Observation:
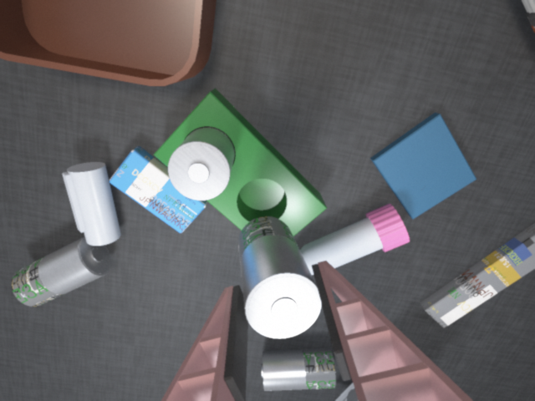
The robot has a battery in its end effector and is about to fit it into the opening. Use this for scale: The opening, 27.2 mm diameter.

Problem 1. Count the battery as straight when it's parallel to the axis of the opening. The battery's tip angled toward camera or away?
away
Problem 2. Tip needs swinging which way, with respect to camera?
Toward the camera.
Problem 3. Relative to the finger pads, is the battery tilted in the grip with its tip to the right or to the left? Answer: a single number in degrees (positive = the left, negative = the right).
7
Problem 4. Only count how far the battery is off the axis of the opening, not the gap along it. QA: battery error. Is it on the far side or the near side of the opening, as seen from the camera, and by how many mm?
Far side, 8.8 mm
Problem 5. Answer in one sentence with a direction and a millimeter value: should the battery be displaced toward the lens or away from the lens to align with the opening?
It should be displaced 8.8 mm toward the lens.
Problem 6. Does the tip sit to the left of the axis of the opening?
No
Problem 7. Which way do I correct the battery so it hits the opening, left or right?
left
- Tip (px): (265, 241)
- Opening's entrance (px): (262, 202)
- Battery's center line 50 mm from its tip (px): (283, 307)
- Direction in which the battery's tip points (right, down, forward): [-0.11, -0.33, 0.94]
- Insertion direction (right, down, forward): [-0.01, -0.40, 0.92]
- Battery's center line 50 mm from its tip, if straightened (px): (268, 316)
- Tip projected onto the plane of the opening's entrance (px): (264, 217)
